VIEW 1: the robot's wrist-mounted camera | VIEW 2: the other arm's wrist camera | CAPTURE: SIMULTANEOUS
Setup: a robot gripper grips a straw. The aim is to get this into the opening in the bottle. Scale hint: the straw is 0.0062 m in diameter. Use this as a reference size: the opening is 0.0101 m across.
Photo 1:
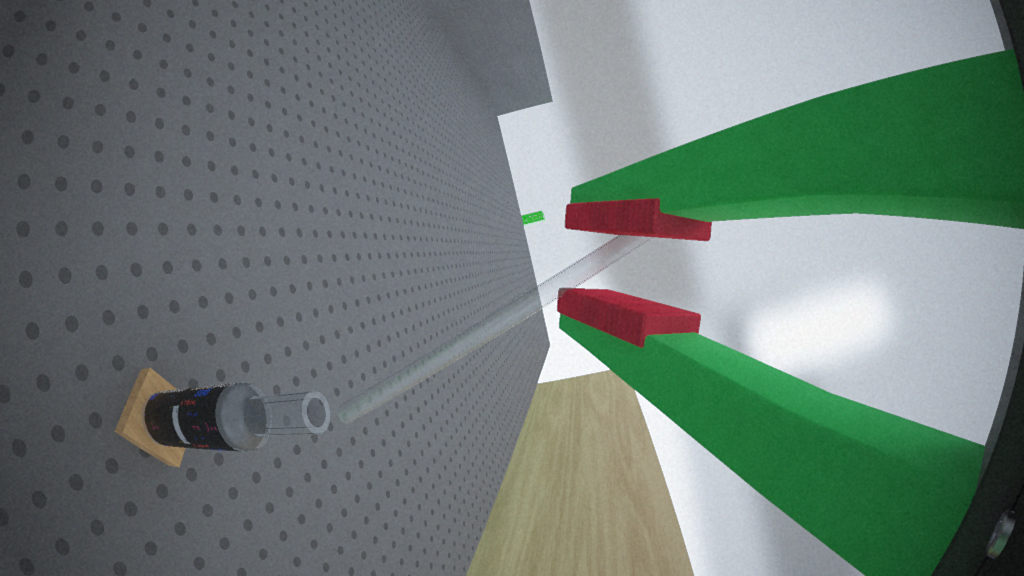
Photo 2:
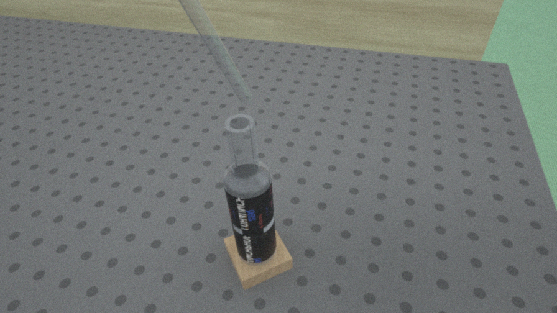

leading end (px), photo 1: (343, 414)
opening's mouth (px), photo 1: (316, 412)
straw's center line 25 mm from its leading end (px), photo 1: (406, 377)
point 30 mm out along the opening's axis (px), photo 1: (390, 405)
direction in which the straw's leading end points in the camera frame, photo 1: [-0.85, 0.52, 0.01]
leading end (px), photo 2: (246, 98)
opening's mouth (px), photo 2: (239, 122)
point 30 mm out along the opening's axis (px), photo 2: (231, 68)
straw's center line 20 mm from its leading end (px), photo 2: (228, 68)
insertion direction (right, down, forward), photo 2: [0.04, 0.73, 0.68]
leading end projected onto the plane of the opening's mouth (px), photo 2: (249, 124)
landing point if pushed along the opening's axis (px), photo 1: (307, 417)
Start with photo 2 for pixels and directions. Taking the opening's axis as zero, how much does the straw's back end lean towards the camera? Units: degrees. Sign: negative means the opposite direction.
13.0
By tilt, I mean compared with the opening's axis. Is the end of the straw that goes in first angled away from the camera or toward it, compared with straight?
away
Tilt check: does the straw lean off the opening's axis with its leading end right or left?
right
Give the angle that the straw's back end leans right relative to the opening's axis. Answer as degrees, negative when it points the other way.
-17.3
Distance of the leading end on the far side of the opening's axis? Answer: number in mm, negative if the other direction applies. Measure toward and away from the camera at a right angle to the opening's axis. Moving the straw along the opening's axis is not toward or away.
-2
